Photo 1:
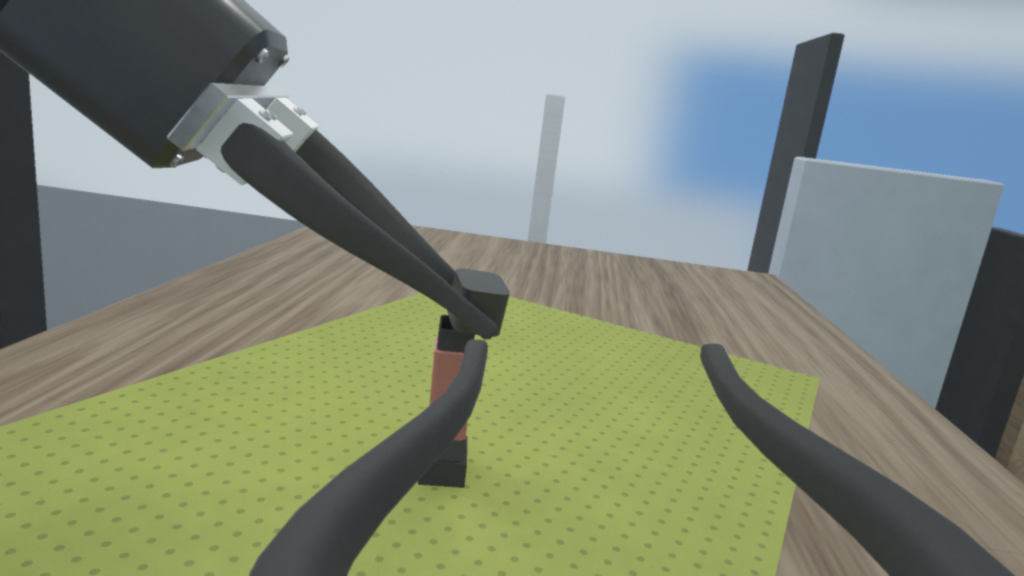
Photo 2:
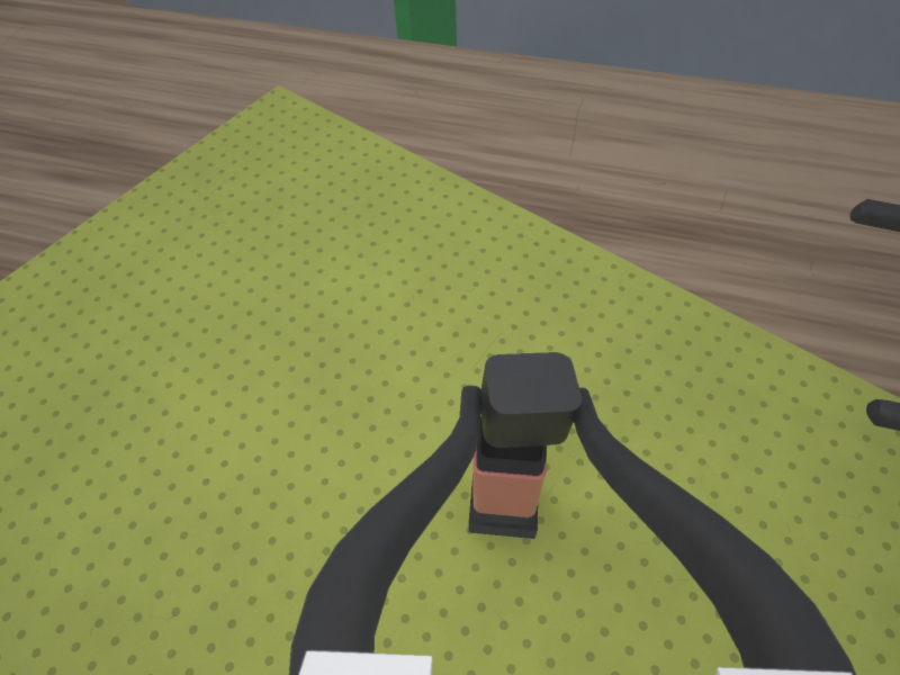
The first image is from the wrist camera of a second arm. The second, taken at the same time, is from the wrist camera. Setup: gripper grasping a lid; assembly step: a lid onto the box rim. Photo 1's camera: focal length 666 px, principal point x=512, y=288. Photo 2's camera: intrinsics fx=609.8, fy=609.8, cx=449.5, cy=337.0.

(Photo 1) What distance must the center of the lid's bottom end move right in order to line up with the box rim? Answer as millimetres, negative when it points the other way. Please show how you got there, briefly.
Bottom at x=472, y=322, box rim at x=457, y=323
Gap along the axis ≈ 1.9 mm
Pushed straight on, it lands at x=472, y=326
Its miss has a component of 15.1 px right
Scale that way ≈ 2.51 px/mm
Offset = 15.1 / 2.51 = 6.0 mm
Answer: -6.0

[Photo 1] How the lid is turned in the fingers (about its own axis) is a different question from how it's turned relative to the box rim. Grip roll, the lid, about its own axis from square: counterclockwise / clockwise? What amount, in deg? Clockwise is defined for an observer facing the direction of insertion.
Counterclockwise, 7 deg

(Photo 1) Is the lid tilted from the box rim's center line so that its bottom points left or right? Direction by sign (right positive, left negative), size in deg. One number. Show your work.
Bottom at x=472, y=322
10 mm back along its center line: x=478, y=299
If it were straight, that would be at x=475, y=298
The difference has a component of 2.9 px right
At about 2.55 px/mm, that's 2.9 / 2.55 = 1.1 mm
Its upper end leans asin(1.1 / 10) = 6° that way, so its bottom points left
Answer: -6

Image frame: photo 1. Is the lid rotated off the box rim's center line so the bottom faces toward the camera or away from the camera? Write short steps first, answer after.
If it were straight, the lid would be seen about 71° from end-on
It's seen about 68° from end-on
Its upper end leans 71 - 68 = 3° toward the camera, so its bottom points away from the camera
Answer: Away

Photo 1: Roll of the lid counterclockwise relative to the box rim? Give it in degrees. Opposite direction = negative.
11

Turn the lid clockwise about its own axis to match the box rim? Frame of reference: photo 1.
Yes

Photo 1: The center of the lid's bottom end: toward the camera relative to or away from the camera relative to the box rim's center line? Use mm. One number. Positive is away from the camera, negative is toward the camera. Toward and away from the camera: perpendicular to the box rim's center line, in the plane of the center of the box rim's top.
-2.5

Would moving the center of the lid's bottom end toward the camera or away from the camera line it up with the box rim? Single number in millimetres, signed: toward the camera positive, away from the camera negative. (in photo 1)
-2.5
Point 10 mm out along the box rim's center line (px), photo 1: x=459, y=299
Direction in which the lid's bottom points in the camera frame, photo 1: [-0.23, 0.92, 0.32]
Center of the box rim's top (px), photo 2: x=512, y=438
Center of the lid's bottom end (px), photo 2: x=522, y=417
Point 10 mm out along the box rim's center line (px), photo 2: x=513, y=423
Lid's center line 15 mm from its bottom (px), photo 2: x=530, y=387
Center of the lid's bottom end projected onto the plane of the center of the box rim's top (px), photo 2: x=522, y=420
